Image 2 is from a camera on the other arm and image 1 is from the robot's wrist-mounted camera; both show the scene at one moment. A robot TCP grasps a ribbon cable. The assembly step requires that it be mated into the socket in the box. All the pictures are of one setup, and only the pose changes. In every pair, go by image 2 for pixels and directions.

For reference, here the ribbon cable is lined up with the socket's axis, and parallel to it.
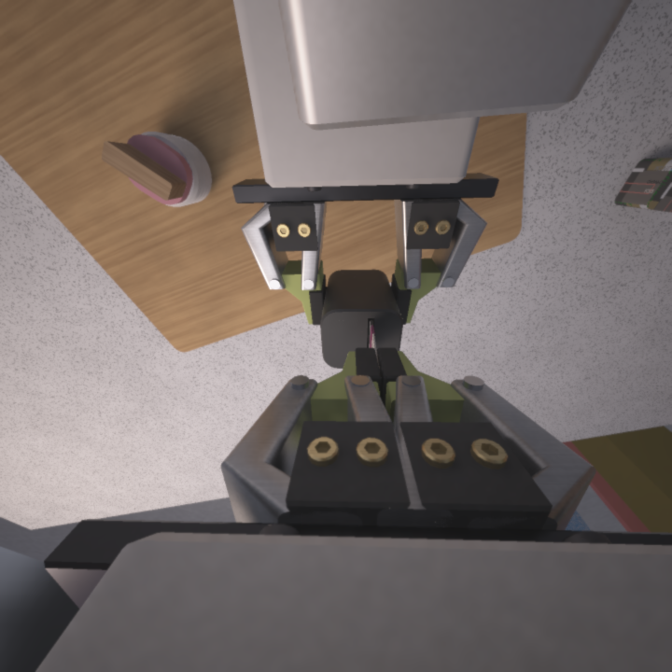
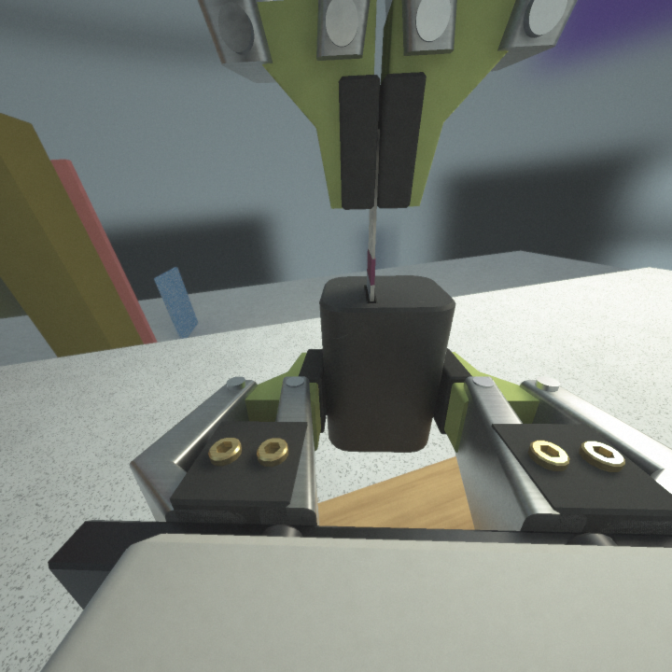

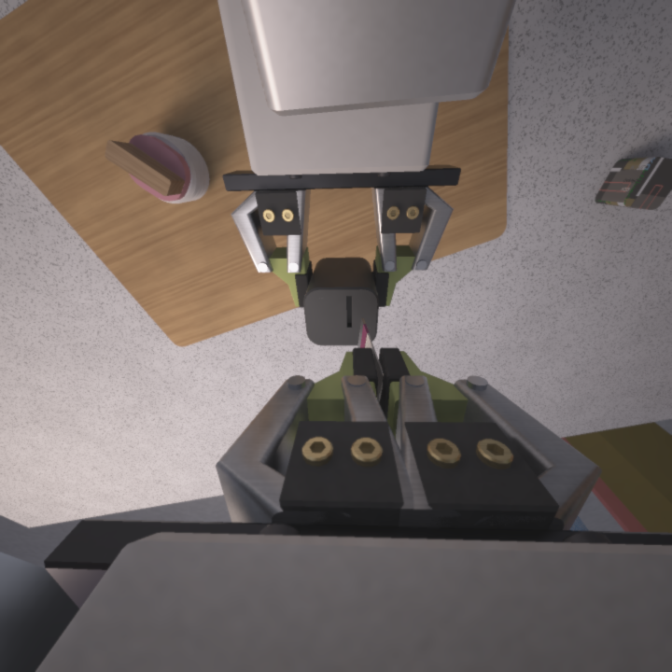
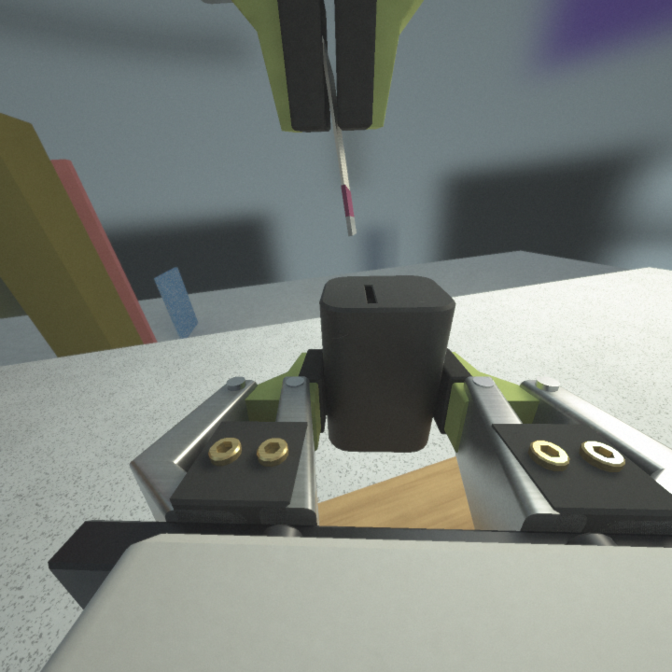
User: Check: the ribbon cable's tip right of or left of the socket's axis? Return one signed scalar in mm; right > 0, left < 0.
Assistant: -5
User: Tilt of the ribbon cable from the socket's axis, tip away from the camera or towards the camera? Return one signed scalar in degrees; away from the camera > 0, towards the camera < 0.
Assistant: -4
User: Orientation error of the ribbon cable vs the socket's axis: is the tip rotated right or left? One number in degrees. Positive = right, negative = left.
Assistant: +9
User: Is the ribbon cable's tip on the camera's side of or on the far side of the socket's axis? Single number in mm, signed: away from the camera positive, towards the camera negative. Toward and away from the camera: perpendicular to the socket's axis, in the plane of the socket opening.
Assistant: +2
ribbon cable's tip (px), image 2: [352, 234]
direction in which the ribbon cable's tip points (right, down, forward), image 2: [0.18, 0.90, 0.40]
